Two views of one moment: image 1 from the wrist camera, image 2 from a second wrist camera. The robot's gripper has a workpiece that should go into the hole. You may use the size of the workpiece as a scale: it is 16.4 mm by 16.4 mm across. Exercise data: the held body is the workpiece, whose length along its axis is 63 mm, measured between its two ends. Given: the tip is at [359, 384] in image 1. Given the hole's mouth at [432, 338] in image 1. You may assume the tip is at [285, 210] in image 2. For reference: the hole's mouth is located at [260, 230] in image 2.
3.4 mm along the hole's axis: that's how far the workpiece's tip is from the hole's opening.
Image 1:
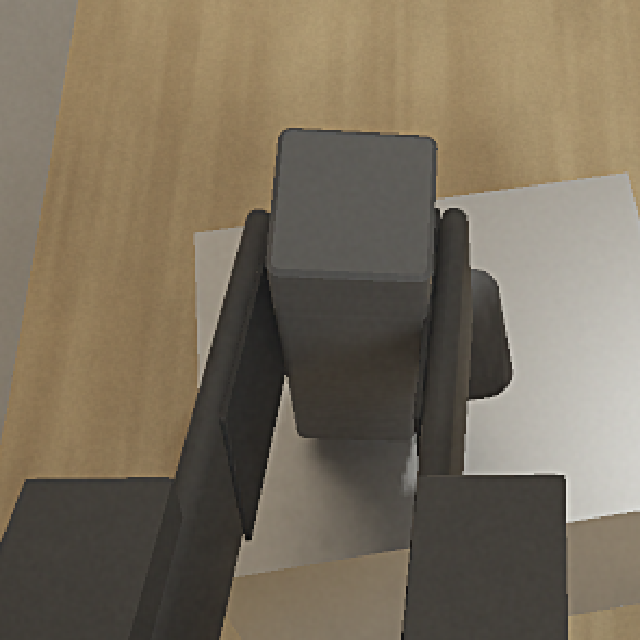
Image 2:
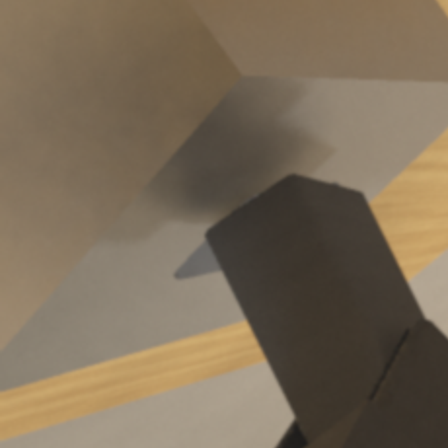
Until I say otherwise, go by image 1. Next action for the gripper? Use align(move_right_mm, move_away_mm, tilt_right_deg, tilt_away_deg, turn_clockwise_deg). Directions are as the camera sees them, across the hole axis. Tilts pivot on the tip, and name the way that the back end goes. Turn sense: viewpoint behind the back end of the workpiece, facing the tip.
align(11.6, 6.5, -4, 10, -9)
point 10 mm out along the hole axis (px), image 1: [427, 305]
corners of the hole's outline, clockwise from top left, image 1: [352, 286], [494, 265], [516, 393], [365, 416]
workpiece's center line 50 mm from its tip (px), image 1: [355, 250]
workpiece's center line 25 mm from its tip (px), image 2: [367, 374]
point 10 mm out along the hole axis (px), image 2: [302, 286]
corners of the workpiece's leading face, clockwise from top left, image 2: [204, 231], [291, 172], [360, 190], [280, 242]
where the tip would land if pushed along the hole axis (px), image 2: [269, 189]
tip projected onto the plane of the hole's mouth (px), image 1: [361, 394]
